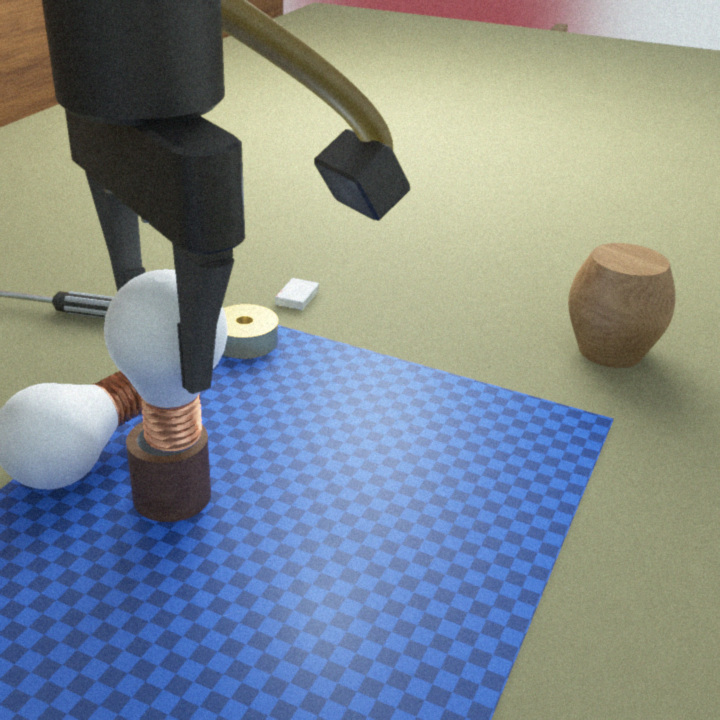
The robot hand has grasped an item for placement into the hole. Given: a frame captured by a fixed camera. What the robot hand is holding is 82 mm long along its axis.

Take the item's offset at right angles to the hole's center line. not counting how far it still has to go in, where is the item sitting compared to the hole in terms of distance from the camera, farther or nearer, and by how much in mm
nearer, 7 mm

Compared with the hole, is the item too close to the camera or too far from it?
Too close

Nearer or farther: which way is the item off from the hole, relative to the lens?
Nearer

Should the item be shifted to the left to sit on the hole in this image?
Yes

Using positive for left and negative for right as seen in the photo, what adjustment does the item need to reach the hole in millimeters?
+3 mm

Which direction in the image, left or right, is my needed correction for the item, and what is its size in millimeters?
Left, 3 mm

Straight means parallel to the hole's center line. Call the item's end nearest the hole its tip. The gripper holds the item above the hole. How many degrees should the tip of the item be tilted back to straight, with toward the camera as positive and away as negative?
+2.6°

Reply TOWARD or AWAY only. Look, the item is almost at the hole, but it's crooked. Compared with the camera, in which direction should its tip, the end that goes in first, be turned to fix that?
TOWARD

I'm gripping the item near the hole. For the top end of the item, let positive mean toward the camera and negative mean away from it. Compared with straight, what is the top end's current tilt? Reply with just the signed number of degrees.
2.6
